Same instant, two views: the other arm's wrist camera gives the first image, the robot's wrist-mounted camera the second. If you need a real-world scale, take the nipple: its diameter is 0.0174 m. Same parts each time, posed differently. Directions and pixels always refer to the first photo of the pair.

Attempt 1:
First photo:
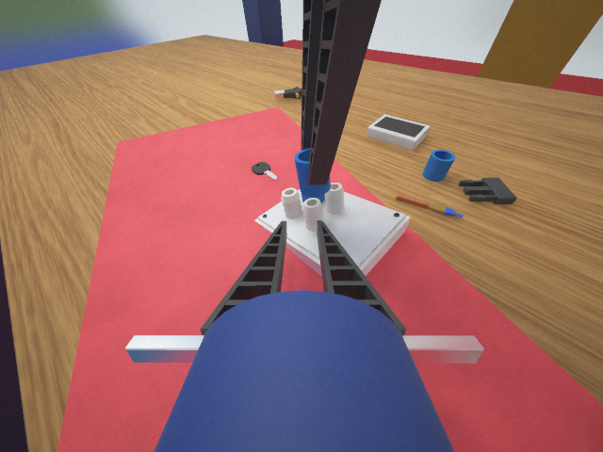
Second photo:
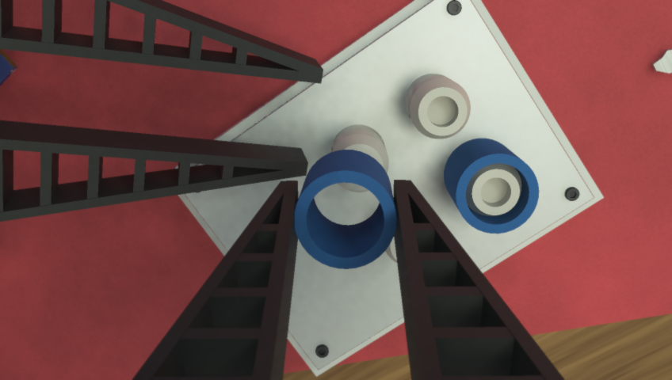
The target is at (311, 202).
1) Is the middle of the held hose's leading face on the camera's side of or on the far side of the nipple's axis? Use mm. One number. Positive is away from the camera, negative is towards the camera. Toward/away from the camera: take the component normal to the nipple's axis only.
-2.9
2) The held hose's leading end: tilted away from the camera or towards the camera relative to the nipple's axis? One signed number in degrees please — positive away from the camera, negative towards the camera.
+1
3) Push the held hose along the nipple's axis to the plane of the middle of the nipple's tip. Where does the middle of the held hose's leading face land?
(317, 204)

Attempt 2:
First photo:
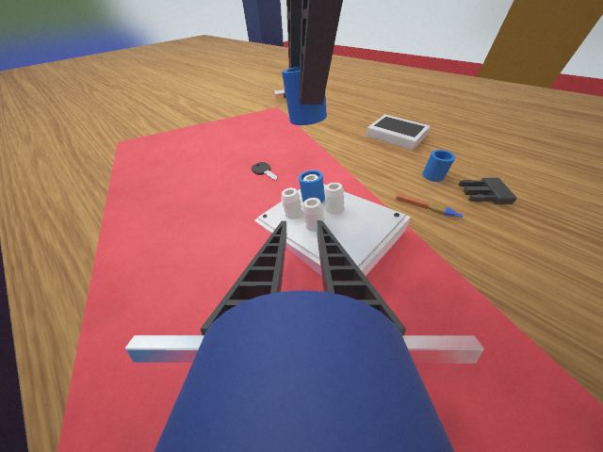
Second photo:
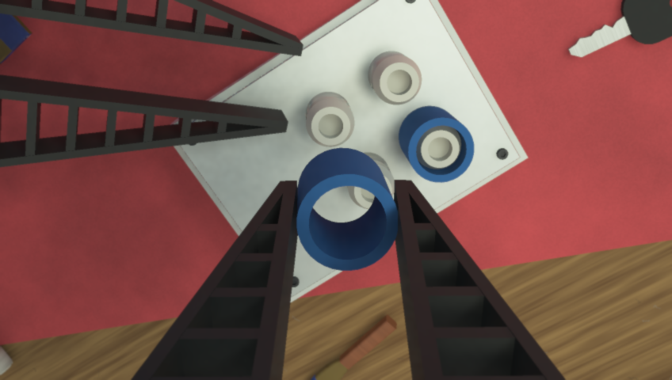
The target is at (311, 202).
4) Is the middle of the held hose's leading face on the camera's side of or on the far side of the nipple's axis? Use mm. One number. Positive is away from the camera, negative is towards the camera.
+1.4
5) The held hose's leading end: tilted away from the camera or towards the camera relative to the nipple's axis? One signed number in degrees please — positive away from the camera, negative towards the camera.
0
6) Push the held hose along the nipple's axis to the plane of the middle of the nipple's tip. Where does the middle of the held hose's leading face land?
(318, 200)

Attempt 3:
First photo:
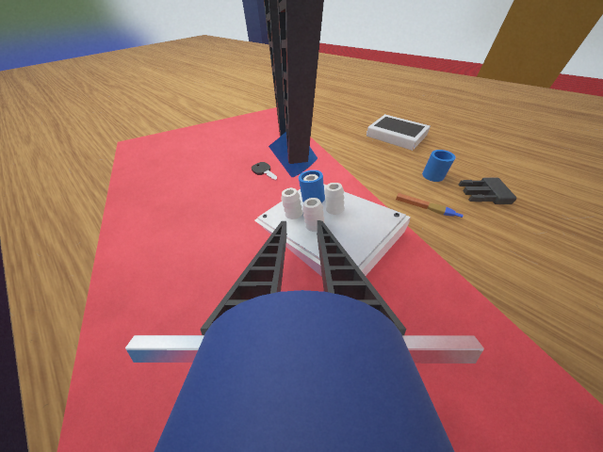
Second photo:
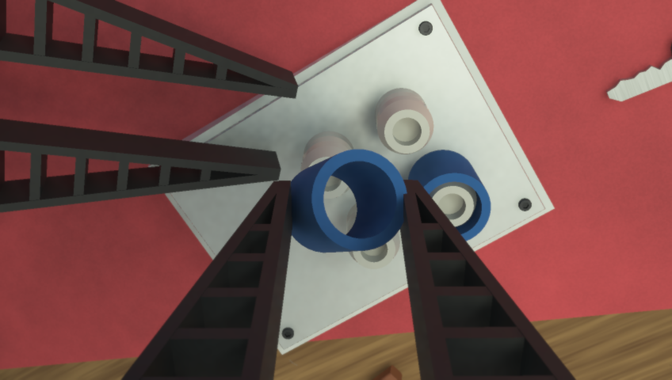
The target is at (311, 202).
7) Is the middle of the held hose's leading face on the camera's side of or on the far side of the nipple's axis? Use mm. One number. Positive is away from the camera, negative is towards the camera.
-0.2
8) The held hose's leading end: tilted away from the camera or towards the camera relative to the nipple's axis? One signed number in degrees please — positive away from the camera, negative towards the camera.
-17
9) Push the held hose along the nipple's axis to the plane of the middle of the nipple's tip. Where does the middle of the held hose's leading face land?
(309, 203)

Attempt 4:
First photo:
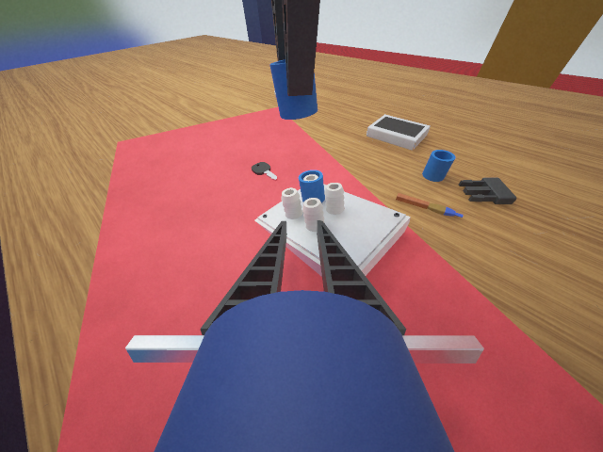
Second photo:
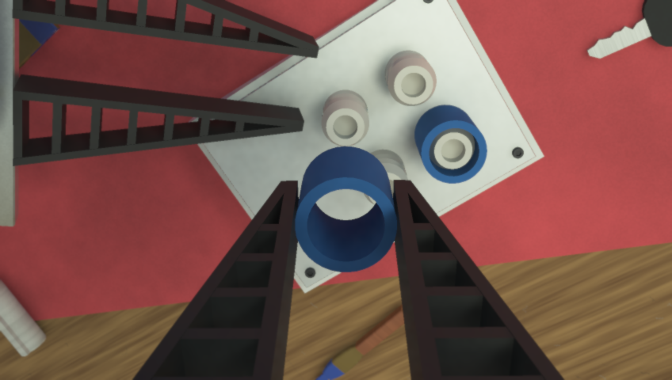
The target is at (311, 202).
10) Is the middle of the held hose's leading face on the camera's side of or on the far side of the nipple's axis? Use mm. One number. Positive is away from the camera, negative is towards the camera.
0.0
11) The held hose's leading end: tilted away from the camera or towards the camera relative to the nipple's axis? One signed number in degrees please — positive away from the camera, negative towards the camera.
0
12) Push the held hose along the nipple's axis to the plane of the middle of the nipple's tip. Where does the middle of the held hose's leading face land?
(311, 202)

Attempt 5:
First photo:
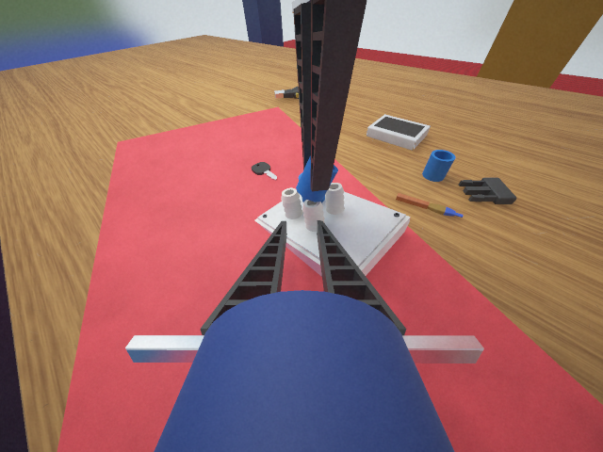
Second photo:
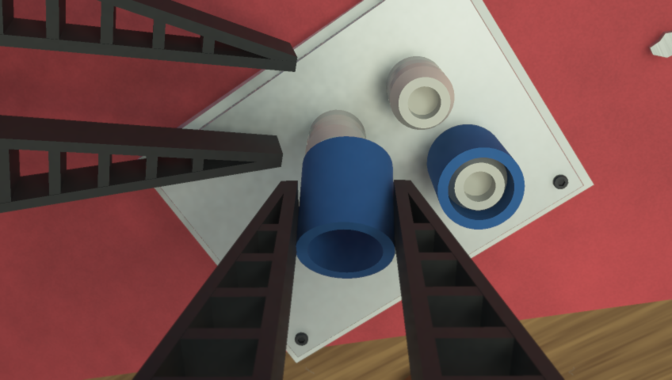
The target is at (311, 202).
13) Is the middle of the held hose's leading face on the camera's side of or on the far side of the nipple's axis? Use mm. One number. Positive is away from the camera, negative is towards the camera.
+2.9
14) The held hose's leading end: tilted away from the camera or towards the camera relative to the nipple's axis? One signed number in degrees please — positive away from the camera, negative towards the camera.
-3
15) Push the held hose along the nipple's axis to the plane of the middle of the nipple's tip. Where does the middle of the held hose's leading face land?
(310, 200)

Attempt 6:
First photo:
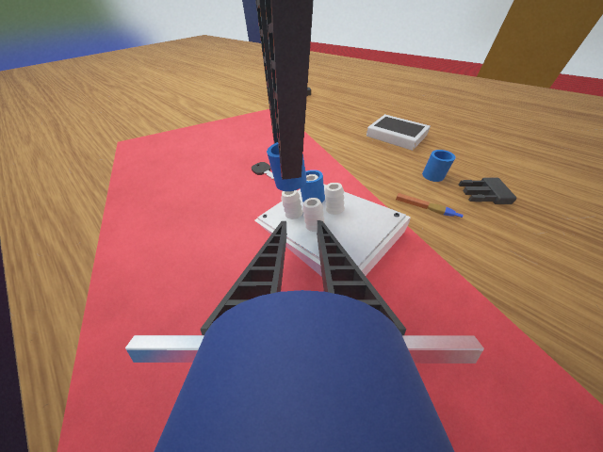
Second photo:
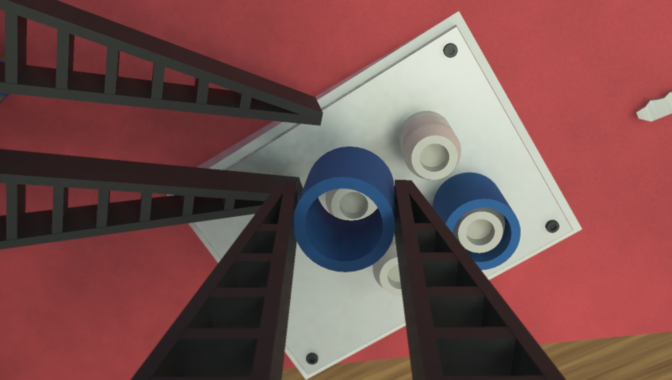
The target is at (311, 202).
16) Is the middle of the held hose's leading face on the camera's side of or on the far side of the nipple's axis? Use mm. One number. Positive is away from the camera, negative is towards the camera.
-2.9
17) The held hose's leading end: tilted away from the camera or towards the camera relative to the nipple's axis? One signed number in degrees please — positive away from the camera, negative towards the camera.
+4
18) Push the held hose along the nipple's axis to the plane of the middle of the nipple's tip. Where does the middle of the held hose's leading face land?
(296, 207)
